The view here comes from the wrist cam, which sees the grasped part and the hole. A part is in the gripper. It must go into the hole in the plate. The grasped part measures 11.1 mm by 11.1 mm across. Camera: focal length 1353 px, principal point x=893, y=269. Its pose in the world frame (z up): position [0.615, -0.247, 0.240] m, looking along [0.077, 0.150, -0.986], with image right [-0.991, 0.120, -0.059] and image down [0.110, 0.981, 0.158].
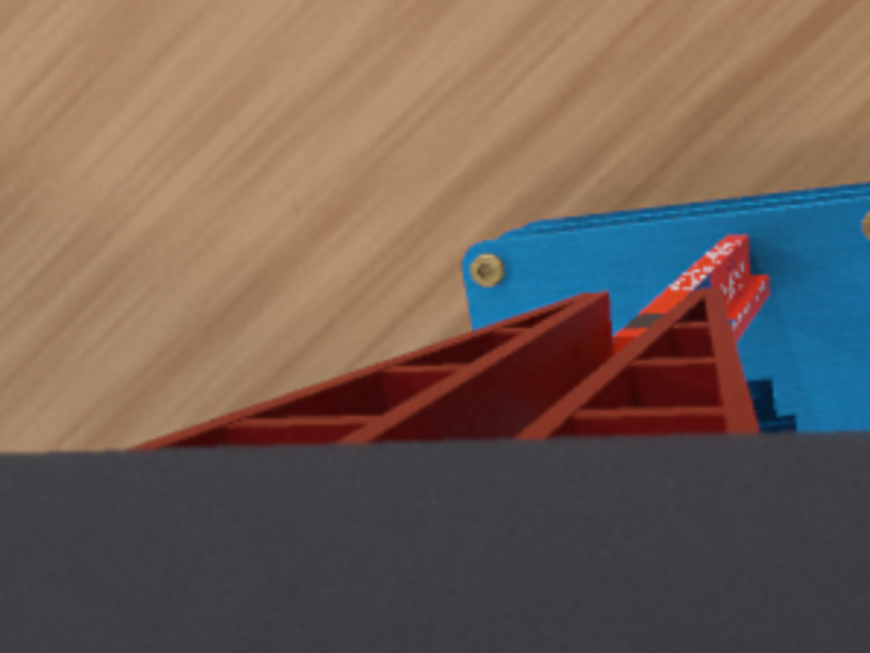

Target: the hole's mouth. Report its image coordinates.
x=761, y=413
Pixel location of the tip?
x=738, y=265
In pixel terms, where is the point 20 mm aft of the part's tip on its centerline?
x=722, y=283
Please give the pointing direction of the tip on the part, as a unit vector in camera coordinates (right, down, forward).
[0.03, -0.16, 0.99]
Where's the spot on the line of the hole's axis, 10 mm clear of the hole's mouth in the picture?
x=752, y=427
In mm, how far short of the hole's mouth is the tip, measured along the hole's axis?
0 mm
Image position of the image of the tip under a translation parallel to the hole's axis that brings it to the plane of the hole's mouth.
x=738, y=265
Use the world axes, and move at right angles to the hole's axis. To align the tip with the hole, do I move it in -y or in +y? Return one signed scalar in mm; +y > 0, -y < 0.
29
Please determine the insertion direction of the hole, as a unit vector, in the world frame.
[0.00, 0.00, -1.00]
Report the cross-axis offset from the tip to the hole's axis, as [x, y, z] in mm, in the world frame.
[-0.2, 28.7, 0.0]
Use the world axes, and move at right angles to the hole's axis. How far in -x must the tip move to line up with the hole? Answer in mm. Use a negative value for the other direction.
0
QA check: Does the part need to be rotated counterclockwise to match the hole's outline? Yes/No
Yes
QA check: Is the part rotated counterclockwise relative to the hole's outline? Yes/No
No
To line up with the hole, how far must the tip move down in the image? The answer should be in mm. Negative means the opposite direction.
28
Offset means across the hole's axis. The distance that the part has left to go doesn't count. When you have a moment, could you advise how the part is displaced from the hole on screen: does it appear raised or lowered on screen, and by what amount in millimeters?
Raised, 28 mm
